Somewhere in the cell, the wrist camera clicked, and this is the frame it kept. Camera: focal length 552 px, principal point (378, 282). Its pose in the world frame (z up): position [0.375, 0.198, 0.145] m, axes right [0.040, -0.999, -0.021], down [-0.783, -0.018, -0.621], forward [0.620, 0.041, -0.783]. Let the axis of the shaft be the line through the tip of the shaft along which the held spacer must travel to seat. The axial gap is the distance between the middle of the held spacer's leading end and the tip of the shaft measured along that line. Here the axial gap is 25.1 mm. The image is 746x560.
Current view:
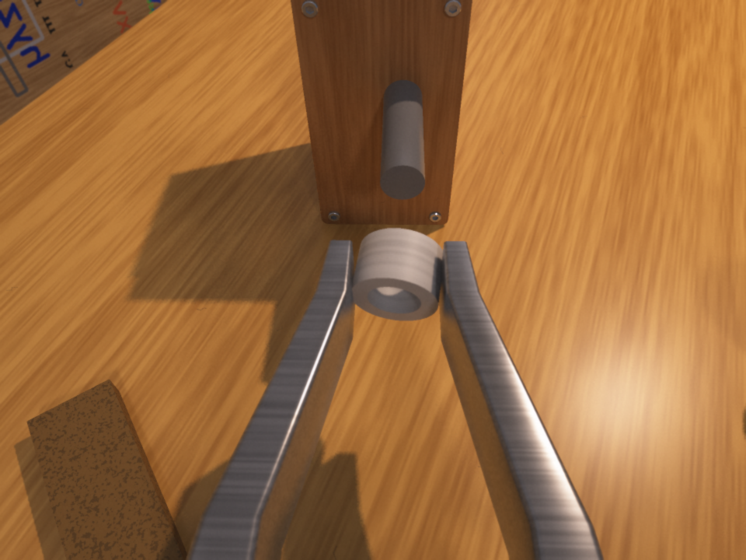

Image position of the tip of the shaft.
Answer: (402, 183)
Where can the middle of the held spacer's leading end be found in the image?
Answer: (402, 252)
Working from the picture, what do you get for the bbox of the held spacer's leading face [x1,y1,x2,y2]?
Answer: [360, 227, 444, 274]
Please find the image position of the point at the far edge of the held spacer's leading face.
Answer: (402, 273)
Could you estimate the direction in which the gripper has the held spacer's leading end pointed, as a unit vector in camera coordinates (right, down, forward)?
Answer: [0.16, -0.86, 0.48]
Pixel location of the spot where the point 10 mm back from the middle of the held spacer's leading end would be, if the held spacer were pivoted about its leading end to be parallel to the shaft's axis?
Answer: (402, 282)
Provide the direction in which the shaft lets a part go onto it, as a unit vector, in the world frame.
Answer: [1.00, 0.01, 0.00]
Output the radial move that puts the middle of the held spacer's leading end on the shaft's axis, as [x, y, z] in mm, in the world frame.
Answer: [0.0, 0.0, 1.3]
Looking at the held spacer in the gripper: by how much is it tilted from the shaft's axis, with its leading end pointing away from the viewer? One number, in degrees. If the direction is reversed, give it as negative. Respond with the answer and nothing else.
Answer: -9
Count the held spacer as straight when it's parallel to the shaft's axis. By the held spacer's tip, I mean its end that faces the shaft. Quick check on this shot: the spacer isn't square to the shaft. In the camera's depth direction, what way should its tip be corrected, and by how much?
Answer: Away from the camera, 9°
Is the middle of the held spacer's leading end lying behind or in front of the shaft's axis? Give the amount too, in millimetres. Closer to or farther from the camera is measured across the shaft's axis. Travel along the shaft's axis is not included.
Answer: Behind, 1.3 mm
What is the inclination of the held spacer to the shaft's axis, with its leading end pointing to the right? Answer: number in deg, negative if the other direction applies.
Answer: 8
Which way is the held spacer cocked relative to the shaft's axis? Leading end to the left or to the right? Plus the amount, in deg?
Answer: Right, 8°
